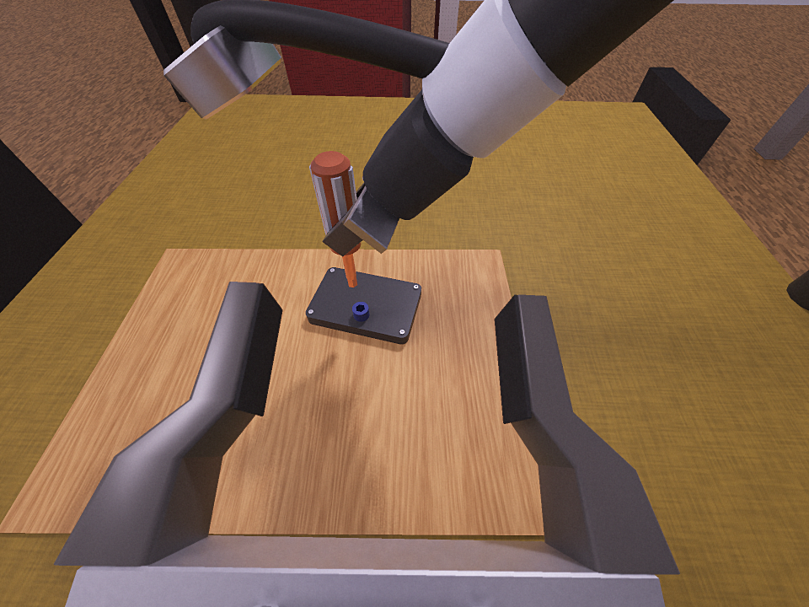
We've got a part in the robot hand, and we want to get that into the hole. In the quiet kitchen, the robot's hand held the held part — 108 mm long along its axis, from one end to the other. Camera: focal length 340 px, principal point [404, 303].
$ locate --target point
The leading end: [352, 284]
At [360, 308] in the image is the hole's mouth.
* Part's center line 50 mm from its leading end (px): [344, 237]
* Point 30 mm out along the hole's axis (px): [356, 286]
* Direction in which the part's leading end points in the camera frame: [0.00, 0.60, 0.80]
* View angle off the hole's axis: 37°
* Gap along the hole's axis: 33 mm
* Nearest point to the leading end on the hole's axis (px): [356, 284]
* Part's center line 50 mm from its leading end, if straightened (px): [344, 237]
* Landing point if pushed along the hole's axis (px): [357, 308]
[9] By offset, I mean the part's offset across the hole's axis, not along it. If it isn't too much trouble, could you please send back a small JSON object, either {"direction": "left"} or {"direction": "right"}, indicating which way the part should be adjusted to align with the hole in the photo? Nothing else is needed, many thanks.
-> {"direction": "right"}
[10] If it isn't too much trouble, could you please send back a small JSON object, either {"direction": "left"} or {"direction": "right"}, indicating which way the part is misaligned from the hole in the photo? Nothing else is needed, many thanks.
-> {"direction": "left"}
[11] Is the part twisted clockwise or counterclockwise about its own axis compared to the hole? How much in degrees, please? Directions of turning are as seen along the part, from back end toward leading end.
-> Unclear from this view: probably between 9° clockwise and 23° counterclockwise. A closer look or another angle would help.
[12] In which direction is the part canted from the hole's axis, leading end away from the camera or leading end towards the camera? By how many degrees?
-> 0°
